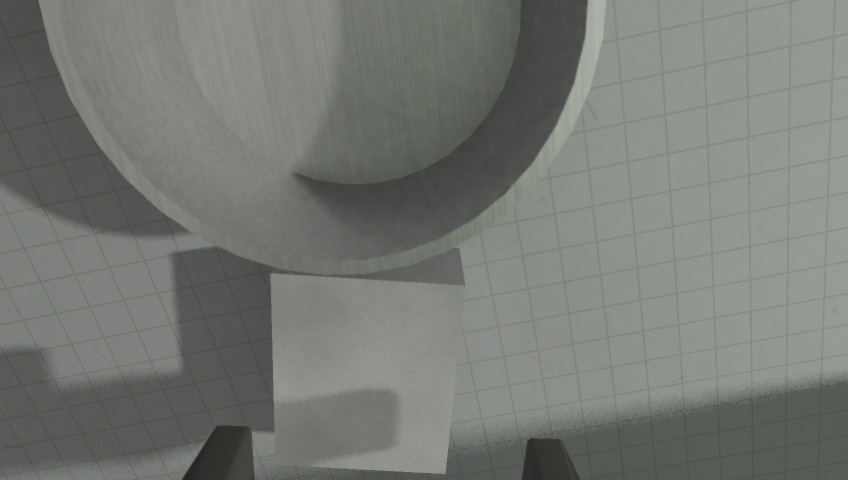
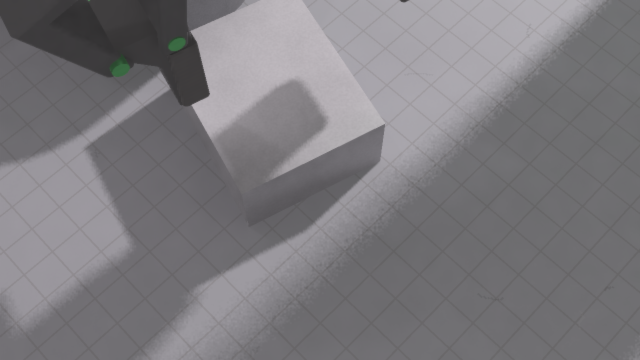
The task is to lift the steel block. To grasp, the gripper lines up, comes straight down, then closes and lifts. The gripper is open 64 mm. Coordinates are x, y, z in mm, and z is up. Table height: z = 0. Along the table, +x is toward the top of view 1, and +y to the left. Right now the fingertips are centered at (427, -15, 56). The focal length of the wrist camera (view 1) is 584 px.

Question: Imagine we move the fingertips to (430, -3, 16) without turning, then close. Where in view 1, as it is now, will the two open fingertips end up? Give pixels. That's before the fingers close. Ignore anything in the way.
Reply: (250, 358) and (463, 367)

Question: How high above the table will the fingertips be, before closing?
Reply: 16 mm

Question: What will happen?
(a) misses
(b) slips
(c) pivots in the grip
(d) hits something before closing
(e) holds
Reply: e
